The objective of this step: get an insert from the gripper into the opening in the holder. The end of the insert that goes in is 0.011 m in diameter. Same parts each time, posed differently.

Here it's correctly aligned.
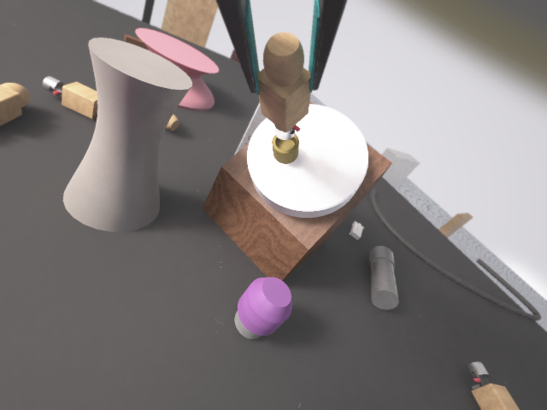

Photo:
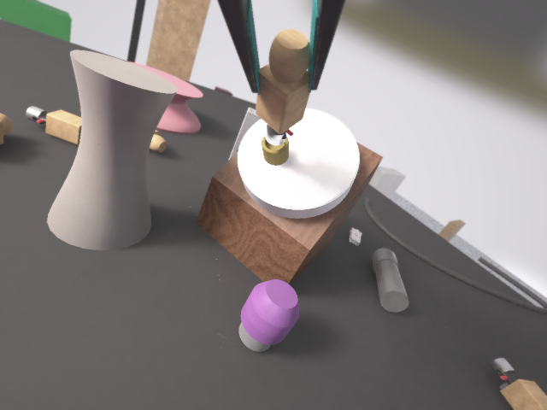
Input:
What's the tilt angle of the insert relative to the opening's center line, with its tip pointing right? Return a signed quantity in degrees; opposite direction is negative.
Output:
-10
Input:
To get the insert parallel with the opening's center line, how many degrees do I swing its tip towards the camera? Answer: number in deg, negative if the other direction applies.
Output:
-1

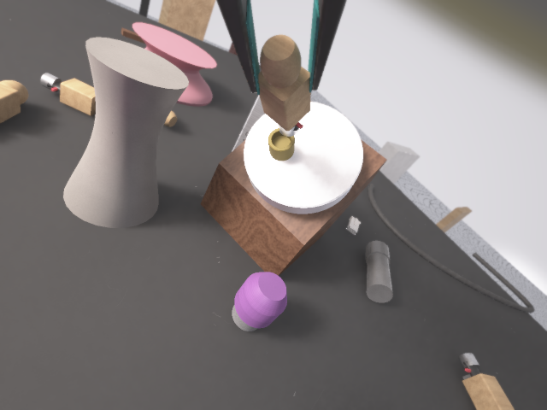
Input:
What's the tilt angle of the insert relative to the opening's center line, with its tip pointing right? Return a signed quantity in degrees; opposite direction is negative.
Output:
4
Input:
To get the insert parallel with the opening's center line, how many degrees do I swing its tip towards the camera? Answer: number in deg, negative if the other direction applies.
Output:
3
